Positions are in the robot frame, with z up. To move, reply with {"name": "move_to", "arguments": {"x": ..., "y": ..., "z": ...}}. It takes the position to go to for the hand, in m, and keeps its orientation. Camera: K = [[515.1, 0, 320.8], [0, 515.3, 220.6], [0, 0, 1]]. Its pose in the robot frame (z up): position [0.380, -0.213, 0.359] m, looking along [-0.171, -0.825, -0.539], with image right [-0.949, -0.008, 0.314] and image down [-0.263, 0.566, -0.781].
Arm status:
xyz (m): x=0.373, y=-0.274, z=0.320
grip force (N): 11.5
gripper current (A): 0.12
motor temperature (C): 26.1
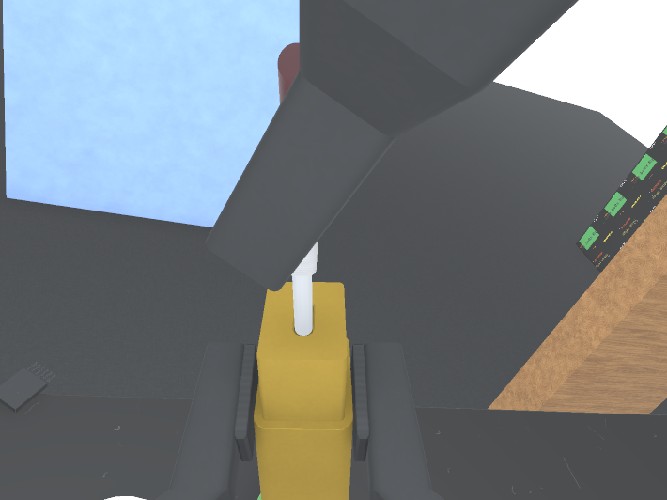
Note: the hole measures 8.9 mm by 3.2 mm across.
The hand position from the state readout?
x=0.373, y=-0.274, z=0.320

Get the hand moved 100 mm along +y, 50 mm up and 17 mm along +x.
{"name": "move_to", "arguments": {"x": 0.390, "y": -0.174, "z": 0.370}}

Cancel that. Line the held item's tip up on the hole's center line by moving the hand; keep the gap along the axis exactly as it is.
{"name": "move_to", "arguments": {"x": 0.373, "y": -0.277, "z": 0.320}}
